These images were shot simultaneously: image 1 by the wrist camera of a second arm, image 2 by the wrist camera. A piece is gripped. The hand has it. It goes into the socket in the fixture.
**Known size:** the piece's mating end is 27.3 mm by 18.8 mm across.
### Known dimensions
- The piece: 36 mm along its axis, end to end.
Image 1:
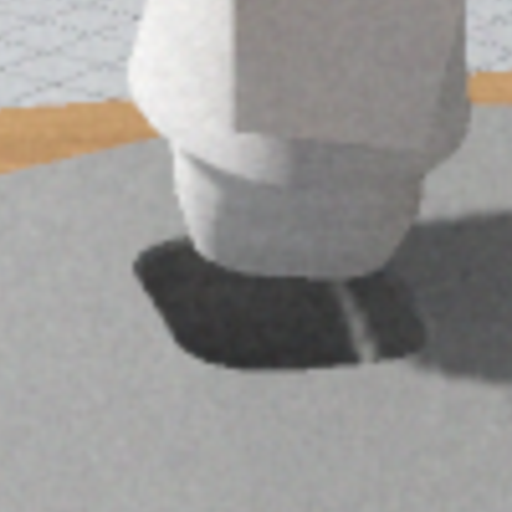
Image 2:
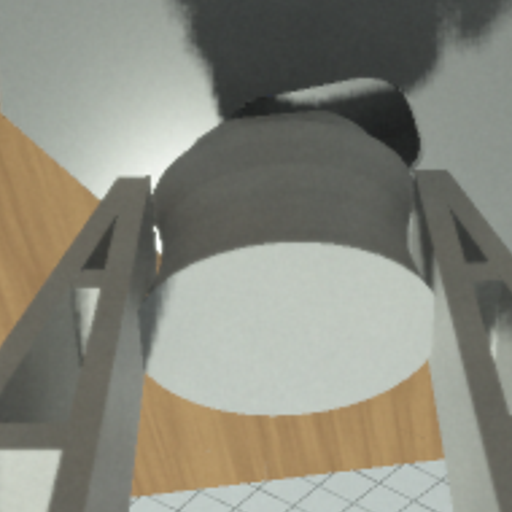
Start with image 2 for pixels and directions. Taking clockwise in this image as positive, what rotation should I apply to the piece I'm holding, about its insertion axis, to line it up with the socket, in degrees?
-11°

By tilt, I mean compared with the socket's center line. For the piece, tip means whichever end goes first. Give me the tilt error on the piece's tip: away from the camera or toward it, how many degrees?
Away from the camera, 5°

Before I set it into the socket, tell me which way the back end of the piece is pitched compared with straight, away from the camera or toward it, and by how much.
Toward the camera by 5°

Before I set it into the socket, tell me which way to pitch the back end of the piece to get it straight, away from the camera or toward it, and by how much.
Away from the camera by 5°

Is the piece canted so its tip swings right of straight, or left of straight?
Left

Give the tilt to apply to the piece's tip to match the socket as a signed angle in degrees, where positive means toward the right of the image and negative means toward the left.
+5°

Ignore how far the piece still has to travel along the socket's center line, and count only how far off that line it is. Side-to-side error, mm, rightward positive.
-6.2 mm

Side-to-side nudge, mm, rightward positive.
6.2 mm

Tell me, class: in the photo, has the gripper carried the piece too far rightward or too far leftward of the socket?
It has carried it too far leftward.

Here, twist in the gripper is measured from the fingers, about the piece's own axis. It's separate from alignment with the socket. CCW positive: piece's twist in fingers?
+5°

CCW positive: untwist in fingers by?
-5°
